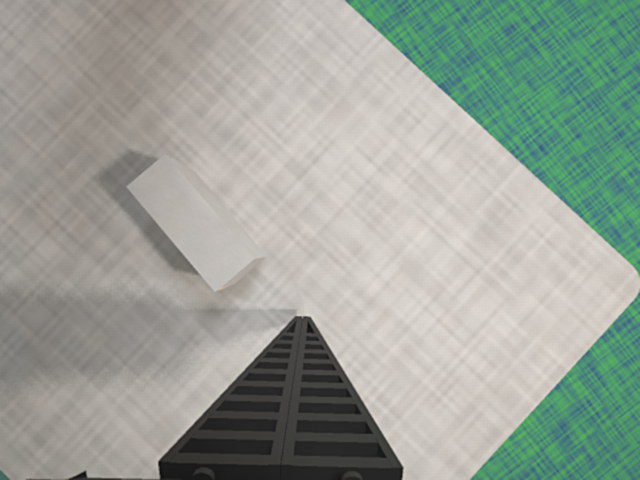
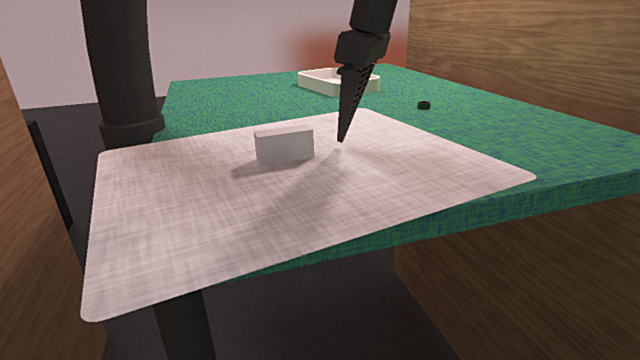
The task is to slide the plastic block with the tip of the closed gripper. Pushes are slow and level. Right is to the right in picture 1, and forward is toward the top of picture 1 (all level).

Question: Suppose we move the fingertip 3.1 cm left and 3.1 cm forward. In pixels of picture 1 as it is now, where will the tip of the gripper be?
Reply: (246, 264)

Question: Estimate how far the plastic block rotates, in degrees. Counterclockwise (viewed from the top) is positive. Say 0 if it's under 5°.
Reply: 0

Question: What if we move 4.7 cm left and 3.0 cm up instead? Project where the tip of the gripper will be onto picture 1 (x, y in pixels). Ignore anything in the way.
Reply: (196, 337)

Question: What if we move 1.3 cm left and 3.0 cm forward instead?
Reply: (278, 266)

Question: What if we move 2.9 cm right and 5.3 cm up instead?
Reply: (372, 354)

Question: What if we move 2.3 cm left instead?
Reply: (260, 321)
